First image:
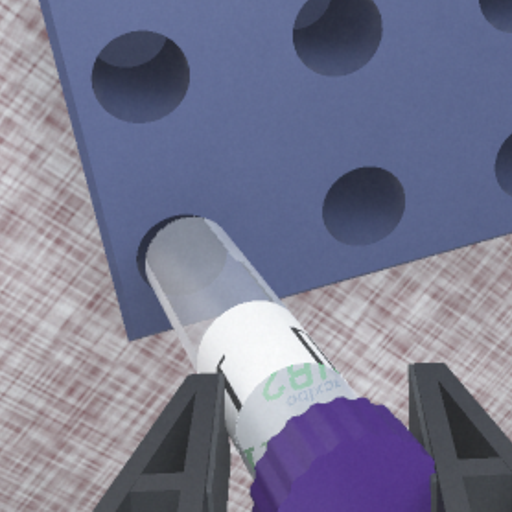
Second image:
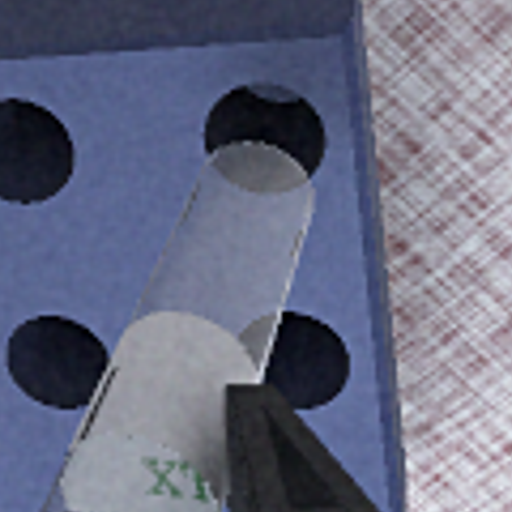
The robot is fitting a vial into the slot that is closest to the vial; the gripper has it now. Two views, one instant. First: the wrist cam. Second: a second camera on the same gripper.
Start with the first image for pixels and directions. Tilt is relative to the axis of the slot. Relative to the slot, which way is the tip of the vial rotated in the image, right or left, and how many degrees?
Left, 7.6 degrees
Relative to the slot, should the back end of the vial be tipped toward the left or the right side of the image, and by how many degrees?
Toward the left side, 7.6 degrees
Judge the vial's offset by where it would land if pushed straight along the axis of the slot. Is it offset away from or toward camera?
Toward
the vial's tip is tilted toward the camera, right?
no
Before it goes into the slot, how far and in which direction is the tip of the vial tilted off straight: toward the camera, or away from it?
4.7° away from the camera
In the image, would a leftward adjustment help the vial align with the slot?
Yes
